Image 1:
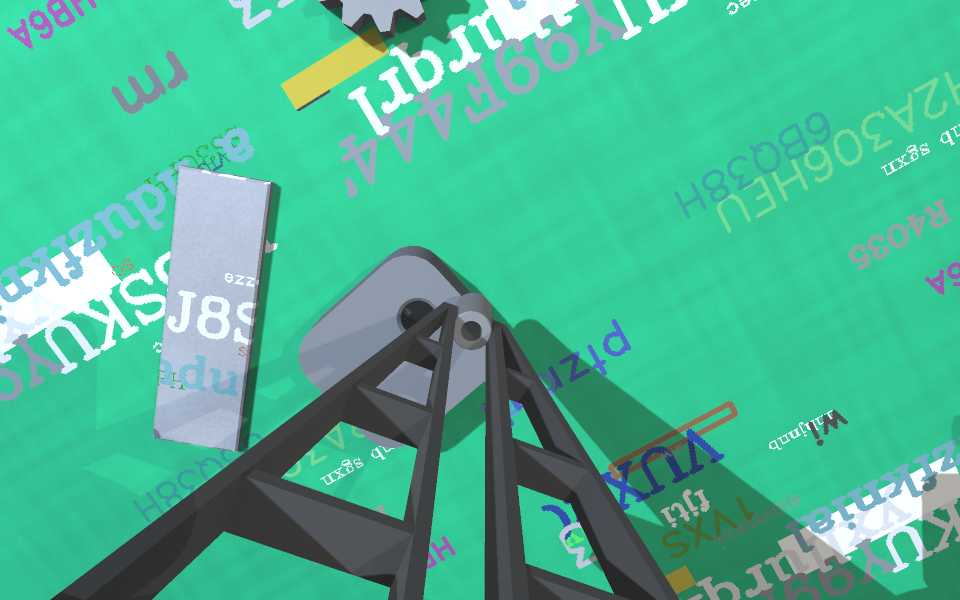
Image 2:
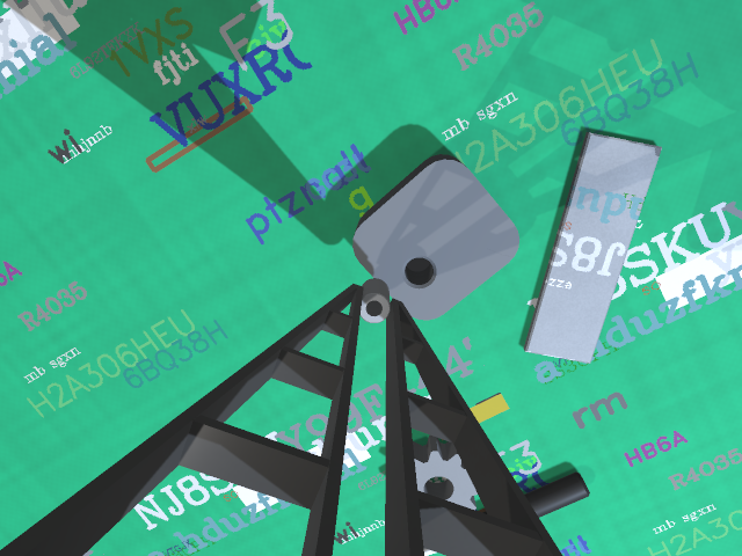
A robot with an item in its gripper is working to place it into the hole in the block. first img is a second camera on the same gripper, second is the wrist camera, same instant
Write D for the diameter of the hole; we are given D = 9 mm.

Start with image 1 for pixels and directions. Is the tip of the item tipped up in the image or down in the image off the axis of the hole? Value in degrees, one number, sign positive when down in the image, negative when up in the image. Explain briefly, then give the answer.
Tip at (472,310)
10 mm back along its center line: (472,323)
If it were straight, that would be at (473,321)
The difference has a component of 2.1 px down in the image
At about 4.35 px/mm, that's 2.1 / 4.35 = 0.5 mm
Its tail end leans asin(0.5 / 10) = 3° that way, so its tip points up in the image
Answer: -3

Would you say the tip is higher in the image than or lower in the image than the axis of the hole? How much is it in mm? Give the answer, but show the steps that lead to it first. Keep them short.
Tip at (472,310), hole at (418,319)
Gap along the axis ≈ 7.9 mm
Pushed straight in, it lands at (472,303)
Its miss has a component of 15.6 px up in the image
Scale that way ≈ 3.93 px/mm
Offset = 15.6 / 3.93 = 4.0 mm
Answer: higher, 4.0 mm

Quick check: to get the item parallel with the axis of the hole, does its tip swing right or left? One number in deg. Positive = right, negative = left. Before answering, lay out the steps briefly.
Tip at (472,310)
10 mm back along its center line: (472,323)
If it were straight, that would be at (473,321)
The difference has a component of 1.2 px left
At about 4.49 px/mm, that's 1.2 / 4.49 = 0.3 mm
Its tail end leans asin(0.3 / 10) = 2° that way, so its tip points right
Answer: -2

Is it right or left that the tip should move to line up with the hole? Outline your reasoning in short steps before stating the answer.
Tip at (472,310), hole at (418,319)
Gap along the axis ≈ 7.9 mm
Pushed straight in, it lands at (472,303)
Its miss has a component of 54.6 px right
Scale that way ≈ 4.04 px/mm
Offset = 54.6 / 4.04 = 13.5 mm
Answer: left

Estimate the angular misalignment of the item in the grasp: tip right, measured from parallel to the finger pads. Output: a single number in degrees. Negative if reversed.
0

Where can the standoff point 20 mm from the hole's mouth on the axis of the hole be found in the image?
(412,341)

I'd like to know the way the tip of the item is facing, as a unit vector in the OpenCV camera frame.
[0.01, -0.26, 0.96]

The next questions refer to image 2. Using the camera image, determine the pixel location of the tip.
(374,292)

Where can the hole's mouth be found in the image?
(419,272)

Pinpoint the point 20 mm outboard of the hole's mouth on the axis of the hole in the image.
(422,293)

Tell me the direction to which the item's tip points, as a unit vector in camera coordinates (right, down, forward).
[0.00, -0.26, 0.97]

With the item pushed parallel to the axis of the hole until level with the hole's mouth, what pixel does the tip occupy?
(375,284)

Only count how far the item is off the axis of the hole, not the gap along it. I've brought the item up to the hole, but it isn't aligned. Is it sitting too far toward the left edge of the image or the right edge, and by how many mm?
The left edge, 13.6 mm

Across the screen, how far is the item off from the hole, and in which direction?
13.6 mm to the left
